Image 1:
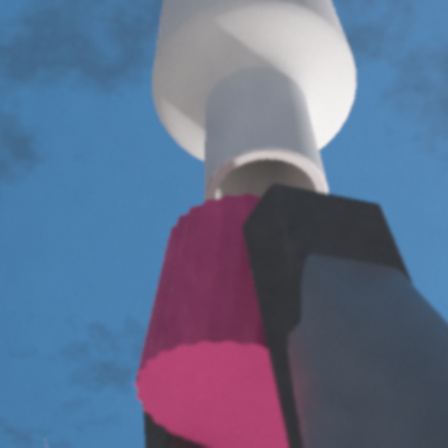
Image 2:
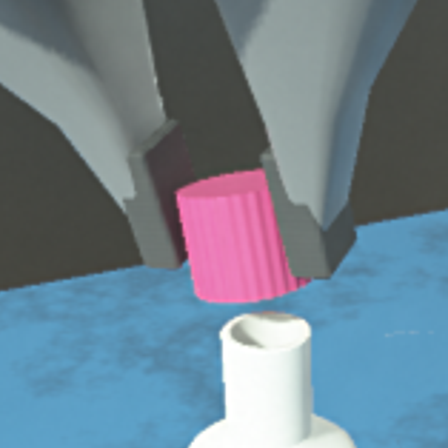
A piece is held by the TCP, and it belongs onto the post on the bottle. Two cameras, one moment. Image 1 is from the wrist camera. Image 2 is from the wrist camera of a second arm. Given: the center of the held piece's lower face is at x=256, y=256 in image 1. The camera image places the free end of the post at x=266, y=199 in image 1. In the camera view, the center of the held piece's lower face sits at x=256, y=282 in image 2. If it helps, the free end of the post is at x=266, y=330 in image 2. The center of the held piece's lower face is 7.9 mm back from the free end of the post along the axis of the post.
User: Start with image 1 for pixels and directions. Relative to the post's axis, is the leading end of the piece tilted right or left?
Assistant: right
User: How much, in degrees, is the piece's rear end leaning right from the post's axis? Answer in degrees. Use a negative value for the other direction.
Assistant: -9
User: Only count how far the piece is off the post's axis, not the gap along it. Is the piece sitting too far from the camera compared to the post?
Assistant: Yes
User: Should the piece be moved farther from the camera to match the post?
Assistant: No
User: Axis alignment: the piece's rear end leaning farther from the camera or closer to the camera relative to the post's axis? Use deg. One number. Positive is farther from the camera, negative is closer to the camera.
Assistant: 7
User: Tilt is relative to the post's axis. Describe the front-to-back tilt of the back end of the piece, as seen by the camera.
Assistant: Leaning away from the camera
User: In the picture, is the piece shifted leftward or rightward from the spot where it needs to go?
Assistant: It's shifted leftward.
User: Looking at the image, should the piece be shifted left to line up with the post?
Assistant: No
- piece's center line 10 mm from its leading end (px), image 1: x=248, y=339
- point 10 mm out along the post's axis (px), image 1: x=273, y=261
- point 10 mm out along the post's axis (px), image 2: x=263, y=275
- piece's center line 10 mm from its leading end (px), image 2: x=245, y=223
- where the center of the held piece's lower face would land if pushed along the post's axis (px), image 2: x=258, y=325
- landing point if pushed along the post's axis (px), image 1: x=252, y=208
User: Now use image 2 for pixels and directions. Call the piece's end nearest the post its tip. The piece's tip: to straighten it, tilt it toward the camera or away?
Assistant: Away, by 9°.
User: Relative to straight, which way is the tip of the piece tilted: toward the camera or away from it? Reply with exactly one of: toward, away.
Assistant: toward
